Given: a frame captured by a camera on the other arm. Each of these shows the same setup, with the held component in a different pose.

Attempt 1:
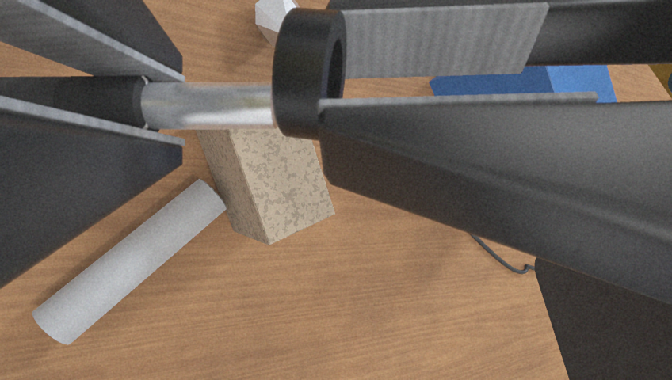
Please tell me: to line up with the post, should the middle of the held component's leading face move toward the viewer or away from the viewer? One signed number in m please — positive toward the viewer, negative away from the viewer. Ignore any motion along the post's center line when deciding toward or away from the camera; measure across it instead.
-0.003
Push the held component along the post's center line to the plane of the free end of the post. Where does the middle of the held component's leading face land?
(269, 75)
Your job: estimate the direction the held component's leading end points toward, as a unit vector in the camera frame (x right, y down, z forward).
[-0.98, -0.15, 0.14]

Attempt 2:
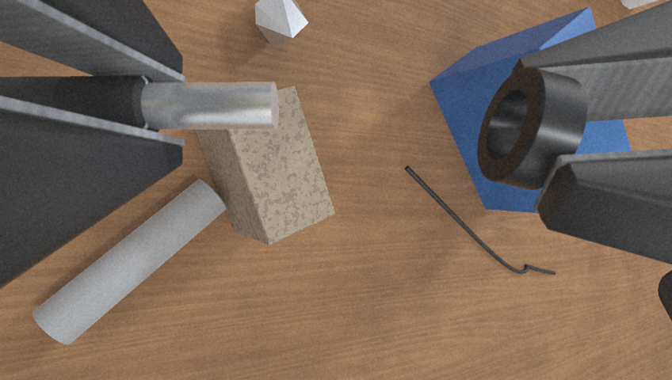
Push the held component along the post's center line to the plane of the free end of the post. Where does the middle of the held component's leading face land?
(275, 125)
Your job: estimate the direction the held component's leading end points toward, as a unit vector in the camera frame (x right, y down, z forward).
[-0.97, -0.22, -0.09]
